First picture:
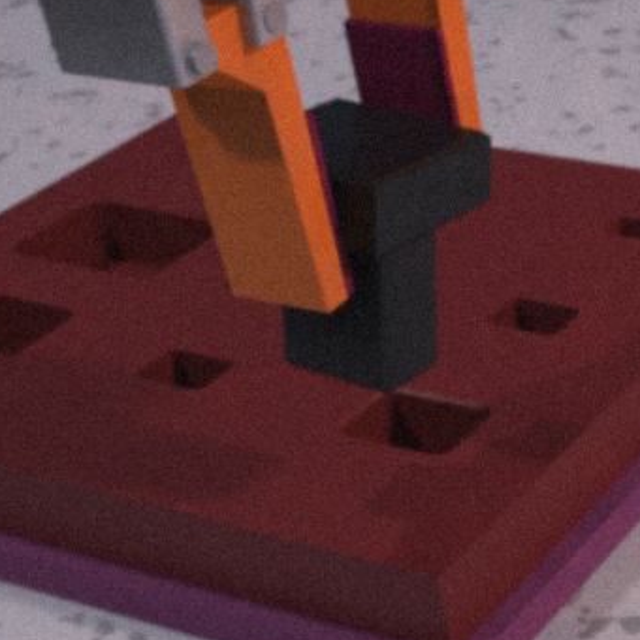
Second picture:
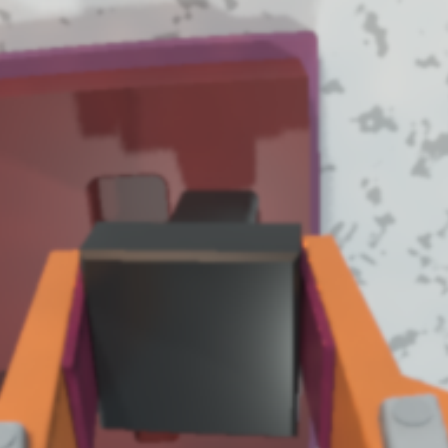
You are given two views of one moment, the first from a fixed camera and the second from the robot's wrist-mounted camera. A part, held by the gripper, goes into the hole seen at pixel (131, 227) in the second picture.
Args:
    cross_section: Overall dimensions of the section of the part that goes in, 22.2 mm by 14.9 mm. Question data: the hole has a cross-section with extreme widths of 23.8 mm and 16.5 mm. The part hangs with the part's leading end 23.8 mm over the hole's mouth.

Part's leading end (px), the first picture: (361, 364)
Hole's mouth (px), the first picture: (414, 419)
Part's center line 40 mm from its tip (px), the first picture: (354, 138)
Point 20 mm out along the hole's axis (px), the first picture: (397, 324)
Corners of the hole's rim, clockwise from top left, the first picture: (334, 430), (387, 386), (493, 408), (443, 454)
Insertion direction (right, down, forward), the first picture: [0.06, 0.86, 0.51]
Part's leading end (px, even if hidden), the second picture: (221, 243)
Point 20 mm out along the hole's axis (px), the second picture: (124, 272)
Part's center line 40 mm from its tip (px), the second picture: (191, 351)
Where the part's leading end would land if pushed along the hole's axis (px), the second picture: (218, 193)
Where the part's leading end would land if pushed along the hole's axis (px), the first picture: (384, 482)
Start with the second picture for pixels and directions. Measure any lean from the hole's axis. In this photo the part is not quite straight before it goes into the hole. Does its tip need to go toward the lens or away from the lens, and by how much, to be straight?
Toward the lens, 3°
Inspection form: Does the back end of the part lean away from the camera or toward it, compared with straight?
The back end leans 3° toward the camera.
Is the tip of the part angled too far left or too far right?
Too far right
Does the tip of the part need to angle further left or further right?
Further left
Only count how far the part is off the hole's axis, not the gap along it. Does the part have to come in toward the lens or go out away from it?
out
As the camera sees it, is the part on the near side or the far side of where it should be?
the near side
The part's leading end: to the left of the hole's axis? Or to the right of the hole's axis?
Right
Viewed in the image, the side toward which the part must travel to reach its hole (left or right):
Left
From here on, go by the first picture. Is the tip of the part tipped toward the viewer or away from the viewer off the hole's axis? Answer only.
Toward
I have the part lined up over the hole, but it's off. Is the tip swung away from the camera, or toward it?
Toward the camera.
